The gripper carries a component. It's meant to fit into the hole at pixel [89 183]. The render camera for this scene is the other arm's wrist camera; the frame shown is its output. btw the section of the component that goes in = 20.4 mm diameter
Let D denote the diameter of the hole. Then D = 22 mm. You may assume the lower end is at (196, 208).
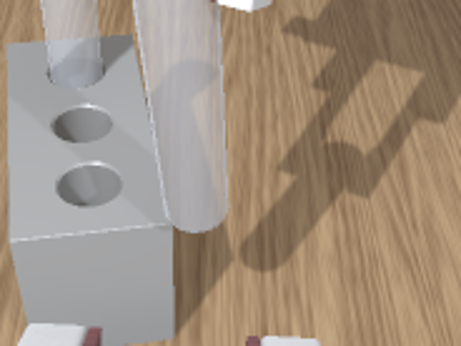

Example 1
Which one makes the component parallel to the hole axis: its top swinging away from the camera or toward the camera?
away

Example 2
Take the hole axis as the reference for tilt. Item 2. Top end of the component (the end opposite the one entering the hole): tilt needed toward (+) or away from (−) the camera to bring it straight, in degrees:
-9°

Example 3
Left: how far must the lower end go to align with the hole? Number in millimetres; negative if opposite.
34.7

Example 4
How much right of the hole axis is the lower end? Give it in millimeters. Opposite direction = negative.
34.7

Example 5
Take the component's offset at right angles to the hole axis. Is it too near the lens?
Yes
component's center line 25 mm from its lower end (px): (191, 156)
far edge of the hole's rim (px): (89, 163)
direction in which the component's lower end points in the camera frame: [0.05, 0.56, 0.83]
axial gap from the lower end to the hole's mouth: 9.6 mm
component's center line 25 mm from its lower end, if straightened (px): (197, 146)
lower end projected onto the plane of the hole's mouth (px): (196, 230)
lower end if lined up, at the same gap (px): (87, 161)
